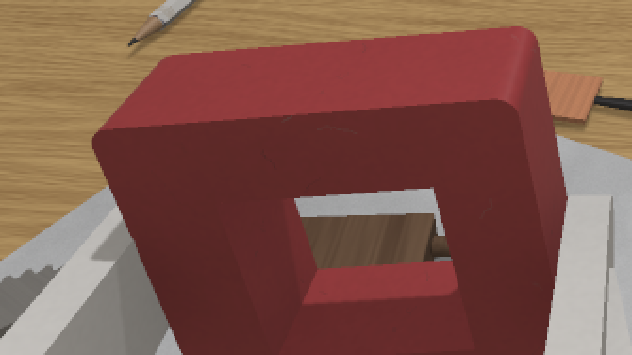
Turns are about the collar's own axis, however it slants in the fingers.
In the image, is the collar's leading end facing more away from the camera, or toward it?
away

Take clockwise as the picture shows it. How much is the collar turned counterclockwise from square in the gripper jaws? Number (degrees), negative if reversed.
6

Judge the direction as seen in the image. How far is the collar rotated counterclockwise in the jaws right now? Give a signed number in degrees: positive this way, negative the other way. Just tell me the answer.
6
